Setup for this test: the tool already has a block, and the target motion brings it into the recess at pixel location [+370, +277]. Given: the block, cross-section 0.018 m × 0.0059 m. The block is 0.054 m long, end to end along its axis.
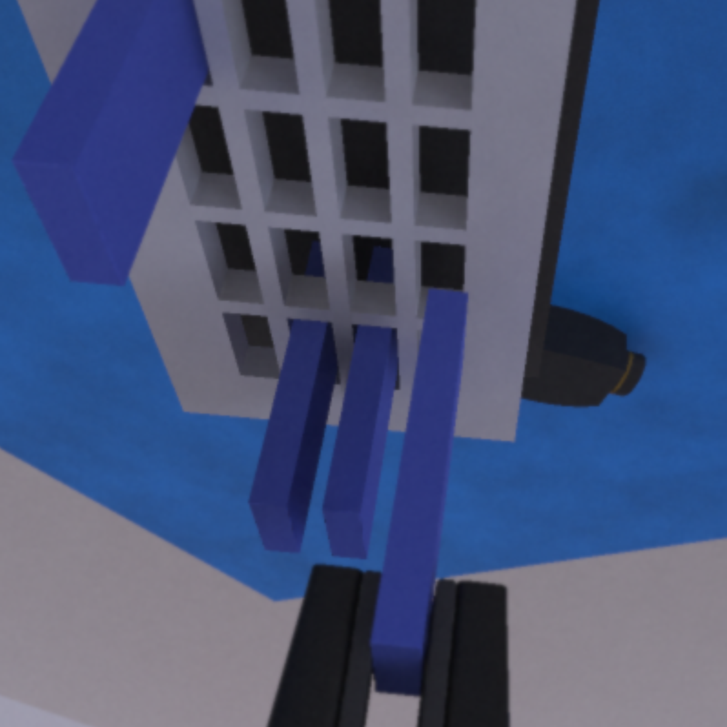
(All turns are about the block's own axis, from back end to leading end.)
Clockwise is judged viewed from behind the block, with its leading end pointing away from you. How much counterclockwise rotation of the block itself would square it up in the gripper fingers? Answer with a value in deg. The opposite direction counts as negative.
-3

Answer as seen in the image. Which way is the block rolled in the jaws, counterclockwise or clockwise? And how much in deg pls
3° counterclockwise

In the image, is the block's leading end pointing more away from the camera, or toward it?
away
